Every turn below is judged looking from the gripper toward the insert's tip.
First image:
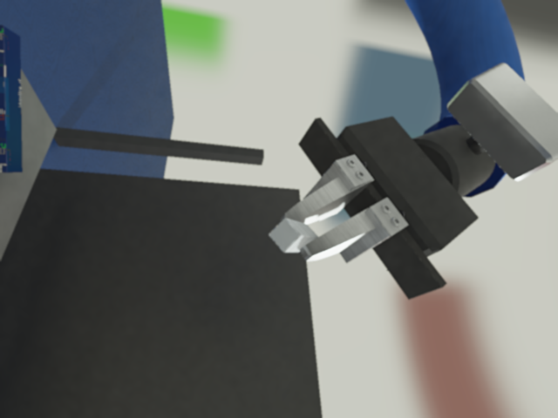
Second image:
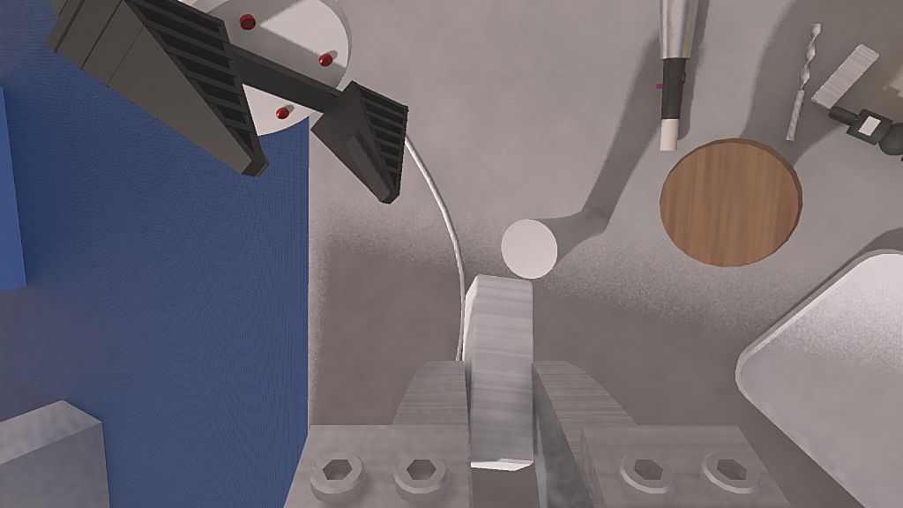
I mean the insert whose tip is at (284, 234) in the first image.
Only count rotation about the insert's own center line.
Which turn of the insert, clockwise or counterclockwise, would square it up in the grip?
counterclockwise
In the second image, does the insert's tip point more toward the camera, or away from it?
away
